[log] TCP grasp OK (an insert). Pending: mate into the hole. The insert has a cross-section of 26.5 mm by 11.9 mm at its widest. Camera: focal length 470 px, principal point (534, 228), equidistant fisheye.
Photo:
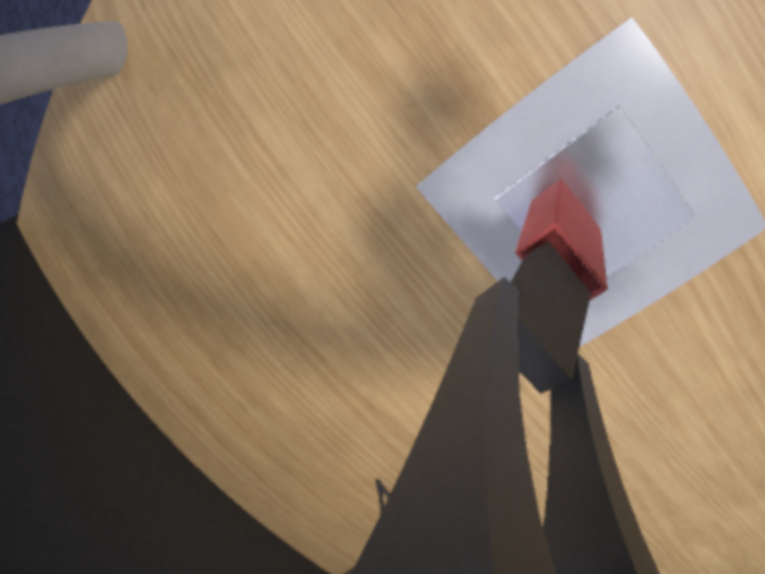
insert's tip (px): (557, 275)
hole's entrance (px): (562, 270)
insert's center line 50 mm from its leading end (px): (528, 354)
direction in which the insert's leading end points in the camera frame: [0.21, -0.36, 0.91]
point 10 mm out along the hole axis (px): (561, 282)
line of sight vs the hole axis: 27 degrees
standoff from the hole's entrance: 5.5 mm
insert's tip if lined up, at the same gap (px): (561, 277)
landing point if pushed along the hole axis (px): (558, 269)
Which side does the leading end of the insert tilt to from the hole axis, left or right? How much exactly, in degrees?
right, 7 degrees
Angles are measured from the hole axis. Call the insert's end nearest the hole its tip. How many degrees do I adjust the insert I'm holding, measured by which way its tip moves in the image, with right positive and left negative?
-7°
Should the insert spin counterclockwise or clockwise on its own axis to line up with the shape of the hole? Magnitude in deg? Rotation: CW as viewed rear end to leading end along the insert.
clockwise, 1 degree
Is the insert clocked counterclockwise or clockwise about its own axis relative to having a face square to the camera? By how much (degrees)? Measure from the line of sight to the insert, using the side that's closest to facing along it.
clockwise, 34 degrees
